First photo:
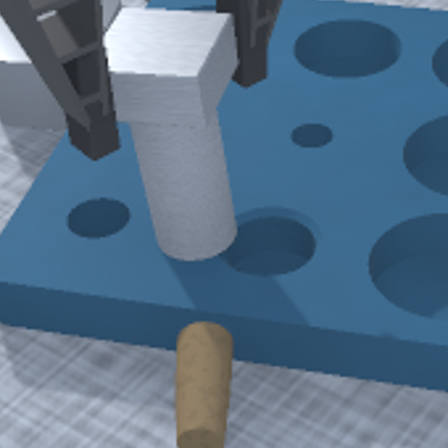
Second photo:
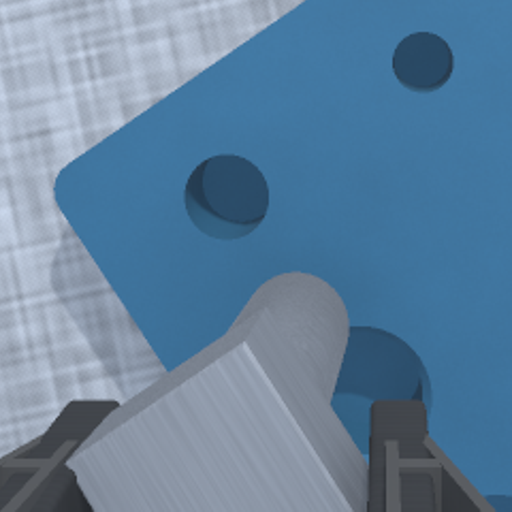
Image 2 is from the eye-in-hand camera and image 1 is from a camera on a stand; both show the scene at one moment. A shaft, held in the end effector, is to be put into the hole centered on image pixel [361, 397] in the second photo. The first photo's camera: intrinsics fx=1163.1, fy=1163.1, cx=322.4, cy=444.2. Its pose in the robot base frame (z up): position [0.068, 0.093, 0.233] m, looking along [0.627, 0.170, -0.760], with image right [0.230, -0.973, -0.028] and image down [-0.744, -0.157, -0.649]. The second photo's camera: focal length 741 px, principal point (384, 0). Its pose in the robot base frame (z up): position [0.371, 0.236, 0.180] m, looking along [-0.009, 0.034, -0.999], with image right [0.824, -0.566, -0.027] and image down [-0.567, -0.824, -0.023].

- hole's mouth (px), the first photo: (269, 240)
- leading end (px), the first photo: (196, 234)
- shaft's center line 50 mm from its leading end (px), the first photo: (165, 80)
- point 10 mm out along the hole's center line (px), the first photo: (267, 212)
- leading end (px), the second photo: (296, 326)
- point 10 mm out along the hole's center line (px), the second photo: (358, 422)
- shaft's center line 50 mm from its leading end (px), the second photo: (235, 455)
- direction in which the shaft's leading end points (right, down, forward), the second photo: [0.06, 0.06, 1.00]
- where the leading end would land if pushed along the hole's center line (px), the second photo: (297, 324)
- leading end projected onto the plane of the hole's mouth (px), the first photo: (197, 237)
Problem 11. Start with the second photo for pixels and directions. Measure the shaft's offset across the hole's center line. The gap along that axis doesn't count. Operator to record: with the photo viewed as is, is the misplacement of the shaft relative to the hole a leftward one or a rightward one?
Leftward
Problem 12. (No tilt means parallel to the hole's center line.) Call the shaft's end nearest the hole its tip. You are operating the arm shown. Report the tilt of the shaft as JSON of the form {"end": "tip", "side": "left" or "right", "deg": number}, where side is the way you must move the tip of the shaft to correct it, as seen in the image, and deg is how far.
{"end": "tip", "side": "left", "deg": 2}
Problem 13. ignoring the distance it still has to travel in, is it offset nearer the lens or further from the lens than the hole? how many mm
nearer the lens, 12.2 mm
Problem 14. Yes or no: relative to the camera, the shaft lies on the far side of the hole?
No
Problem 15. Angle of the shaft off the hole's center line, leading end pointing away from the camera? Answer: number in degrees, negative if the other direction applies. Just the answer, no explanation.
1
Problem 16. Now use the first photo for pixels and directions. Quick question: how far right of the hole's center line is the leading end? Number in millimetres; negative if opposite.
-20.4
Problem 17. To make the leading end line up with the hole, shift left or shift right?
right
